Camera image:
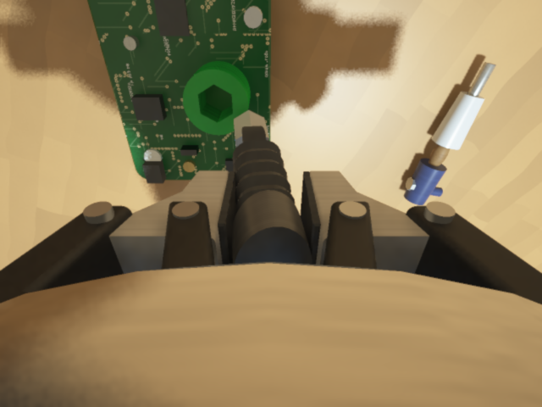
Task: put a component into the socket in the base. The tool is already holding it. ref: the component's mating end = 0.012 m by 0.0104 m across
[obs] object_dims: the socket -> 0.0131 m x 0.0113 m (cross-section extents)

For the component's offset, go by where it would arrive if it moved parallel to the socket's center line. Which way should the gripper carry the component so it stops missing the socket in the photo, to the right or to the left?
It should carry it to the left.
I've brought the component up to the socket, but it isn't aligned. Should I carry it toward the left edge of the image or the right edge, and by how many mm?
The left edge, 12.7 mm
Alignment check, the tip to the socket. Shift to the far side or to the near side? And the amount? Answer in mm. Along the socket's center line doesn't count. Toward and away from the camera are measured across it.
2.7 mm to the near side
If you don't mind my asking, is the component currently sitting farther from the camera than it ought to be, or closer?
farther
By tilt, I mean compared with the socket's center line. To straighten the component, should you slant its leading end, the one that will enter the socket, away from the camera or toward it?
away
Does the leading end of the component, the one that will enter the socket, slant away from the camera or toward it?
toward
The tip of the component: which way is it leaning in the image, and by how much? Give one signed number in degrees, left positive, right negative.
9°
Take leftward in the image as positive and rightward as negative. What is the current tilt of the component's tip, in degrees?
9°
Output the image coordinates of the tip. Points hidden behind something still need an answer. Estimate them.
x=248, y=124
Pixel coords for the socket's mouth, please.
x=215, y=104
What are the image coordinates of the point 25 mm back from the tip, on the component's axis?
x=255, y=164
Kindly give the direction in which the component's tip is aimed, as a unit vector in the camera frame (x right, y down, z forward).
[-0.12, -0.66, 0.74]
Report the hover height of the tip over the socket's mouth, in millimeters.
1.0
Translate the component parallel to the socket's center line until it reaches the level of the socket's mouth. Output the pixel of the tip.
x=249, y=123
